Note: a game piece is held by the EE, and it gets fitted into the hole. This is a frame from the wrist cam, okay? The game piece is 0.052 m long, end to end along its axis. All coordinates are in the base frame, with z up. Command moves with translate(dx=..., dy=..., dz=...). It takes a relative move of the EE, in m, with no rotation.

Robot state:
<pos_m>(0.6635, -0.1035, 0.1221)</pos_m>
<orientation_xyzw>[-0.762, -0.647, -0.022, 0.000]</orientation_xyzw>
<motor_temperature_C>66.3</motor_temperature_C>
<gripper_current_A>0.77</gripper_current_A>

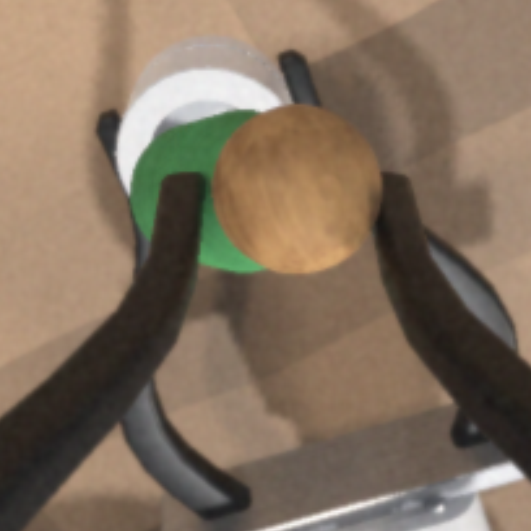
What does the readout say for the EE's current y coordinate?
-0.1035 m
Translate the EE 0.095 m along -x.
translate(dx=-0.0950, dy=0.0000, dz=0.0000)
